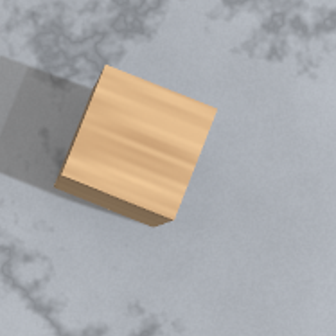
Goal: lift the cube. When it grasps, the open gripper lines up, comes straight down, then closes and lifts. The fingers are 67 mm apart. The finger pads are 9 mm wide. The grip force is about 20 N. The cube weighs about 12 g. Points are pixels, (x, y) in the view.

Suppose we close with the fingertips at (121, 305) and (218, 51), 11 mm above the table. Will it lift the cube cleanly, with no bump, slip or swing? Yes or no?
Yes
